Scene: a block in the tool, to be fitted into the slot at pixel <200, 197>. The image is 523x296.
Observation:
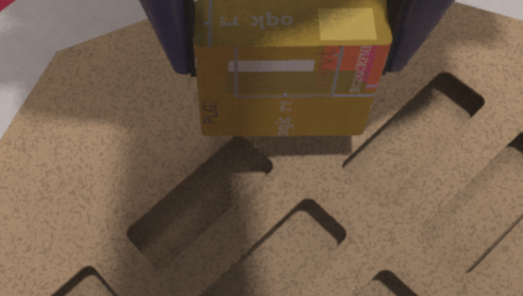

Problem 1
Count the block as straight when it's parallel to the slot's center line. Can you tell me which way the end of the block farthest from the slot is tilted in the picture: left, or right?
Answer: Right
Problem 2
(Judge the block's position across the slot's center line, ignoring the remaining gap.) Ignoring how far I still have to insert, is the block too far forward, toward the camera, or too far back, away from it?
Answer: It's too far back.
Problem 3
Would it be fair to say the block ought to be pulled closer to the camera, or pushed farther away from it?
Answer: pulled
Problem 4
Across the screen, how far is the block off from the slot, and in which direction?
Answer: 22.8 mm to the right
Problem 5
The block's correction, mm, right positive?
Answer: -22.8 mm
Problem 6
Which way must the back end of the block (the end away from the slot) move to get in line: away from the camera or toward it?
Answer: Toward it
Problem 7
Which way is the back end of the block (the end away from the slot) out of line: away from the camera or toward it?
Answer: Away from the camera
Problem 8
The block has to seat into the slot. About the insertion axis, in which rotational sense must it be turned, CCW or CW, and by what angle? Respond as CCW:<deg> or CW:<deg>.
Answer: CCW:42
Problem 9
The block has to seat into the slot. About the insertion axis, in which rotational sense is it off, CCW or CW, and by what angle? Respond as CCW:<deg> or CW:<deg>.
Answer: CW:42
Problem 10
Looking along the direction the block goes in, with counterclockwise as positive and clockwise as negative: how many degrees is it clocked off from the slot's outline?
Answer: -42°
